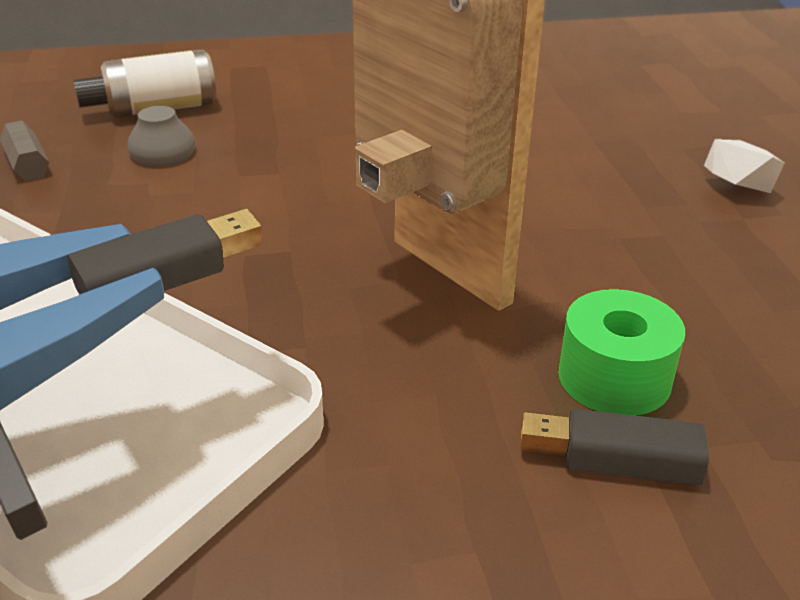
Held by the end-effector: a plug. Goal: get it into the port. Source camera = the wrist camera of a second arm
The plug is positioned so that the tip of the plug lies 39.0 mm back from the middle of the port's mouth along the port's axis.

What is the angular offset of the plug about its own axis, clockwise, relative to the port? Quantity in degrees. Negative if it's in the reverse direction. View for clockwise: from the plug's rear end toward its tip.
7
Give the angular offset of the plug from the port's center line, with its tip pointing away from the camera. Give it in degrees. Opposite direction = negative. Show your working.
If it were straight, the plug would be seen about 65° from end-on
It's seen about 70° from end-on
Its rear end leans 70 - 65 = 5° away from the camera, so its tip points towards the camera
Final answer: -5
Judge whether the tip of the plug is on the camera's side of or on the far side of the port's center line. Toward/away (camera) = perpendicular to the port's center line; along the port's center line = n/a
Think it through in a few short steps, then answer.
Tip at (255, 228), port at (369, 175)
Gap along the axis ≈ 39.0 mm
Pushed straight in, it lands at (373, 181)
Its miss has a component of 2.1 px towards the camera
Scale that way ≈ 1.94 px/mm
Offset = 2.1 / 1.94 = 1.1 mm
Final answer: Camera's side
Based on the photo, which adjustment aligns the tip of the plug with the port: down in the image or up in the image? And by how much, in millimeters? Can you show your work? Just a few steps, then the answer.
Tip at (255, 228), port at (369, 175)
Gap along the axis ≈ 39.0 mm
Pushed straight in, it lands at (373, 181)
Its miss has a component of 7.4 px down in the image
Scale that way ≈ 3.62 px/mm
Offset = 7.4 / 3.62 = 2.0 mm
Final answer: Up, 2.0 mm
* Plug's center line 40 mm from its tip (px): (103, 277)
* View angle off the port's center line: 57°
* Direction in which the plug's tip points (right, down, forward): [0.84, -0.32, 0.44]
